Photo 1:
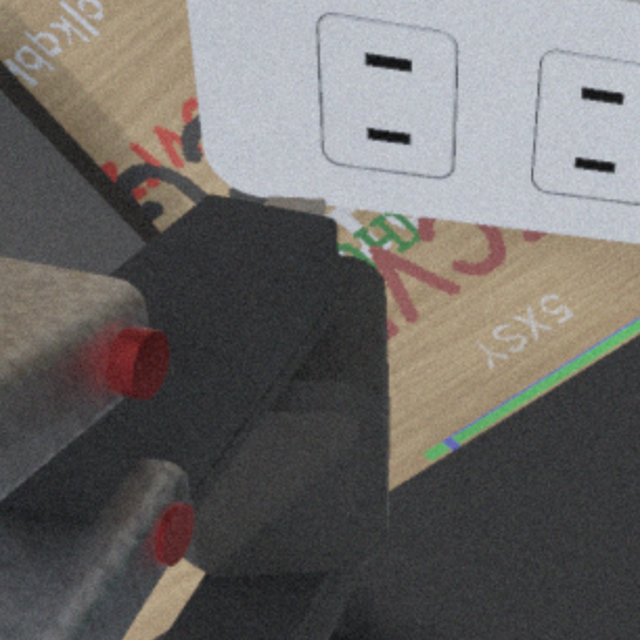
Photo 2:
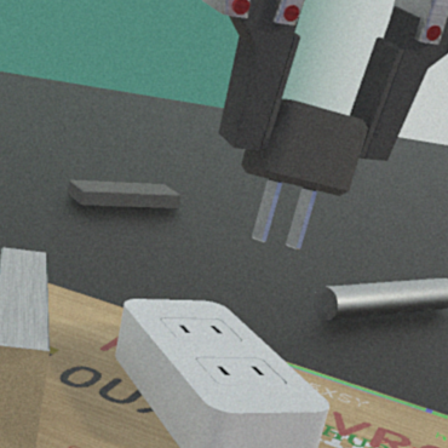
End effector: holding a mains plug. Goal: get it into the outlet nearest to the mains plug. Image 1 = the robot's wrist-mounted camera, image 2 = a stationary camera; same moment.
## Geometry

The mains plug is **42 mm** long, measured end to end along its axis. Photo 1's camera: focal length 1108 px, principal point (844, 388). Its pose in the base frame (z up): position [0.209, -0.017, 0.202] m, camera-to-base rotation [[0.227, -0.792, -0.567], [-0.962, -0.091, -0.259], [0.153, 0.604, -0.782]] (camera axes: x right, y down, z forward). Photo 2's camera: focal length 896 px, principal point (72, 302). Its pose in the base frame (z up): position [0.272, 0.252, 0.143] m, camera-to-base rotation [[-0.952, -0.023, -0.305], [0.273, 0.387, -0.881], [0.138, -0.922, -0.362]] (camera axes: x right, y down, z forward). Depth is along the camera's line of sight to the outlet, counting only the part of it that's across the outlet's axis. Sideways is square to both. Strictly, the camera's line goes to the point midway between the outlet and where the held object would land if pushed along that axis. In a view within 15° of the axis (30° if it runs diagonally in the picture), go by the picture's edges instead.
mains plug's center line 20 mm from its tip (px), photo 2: (293, 181)
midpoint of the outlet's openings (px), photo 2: (240, 370)
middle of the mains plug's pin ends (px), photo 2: (275, 243)
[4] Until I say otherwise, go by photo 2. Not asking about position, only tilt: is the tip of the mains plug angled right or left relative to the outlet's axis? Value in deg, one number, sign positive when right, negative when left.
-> -3
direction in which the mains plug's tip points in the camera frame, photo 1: [-0.25, -0.72, 0.65]
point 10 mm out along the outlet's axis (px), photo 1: (377, 126)
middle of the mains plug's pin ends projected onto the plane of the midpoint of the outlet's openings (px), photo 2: (245, 375)
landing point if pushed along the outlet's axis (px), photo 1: (367, 97)
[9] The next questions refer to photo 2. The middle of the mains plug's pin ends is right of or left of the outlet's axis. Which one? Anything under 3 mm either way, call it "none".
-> none
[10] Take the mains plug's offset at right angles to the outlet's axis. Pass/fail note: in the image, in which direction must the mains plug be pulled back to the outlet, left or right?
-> Left
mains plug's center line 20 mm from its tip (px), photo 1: (291, 348)
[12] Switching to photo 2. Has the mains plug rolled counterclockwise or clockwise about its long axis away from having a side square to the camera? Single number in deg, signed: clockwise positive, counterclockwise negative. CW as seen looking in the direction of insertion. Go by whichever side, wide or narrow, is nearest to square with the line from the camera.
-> -32
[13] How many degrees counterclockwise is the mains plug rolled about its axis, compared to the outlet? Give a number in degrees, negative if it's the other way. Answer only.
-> 0
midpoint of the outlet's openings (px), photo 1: (388, 100)
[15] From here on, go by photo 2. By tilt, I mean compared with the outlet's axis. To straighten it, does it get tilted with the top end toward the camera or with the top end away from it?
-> Top toward
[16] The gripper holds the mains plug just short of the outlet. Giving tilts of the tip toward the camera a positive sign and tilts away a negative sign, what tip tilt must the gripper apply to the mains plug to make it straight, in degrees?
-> -11°
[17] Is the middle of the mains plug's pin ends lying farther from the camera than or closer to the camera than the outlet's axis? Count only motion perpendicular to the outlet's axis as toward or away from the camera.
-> closer
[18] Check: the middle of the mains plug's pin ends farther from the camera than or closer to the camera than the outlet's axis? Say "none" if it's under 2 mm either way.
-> closer
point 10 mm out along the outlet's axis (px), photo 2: (246, 343)
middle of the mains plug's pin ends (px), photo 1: (302, 240)
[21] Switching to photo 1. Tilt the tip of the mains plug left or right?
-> Right
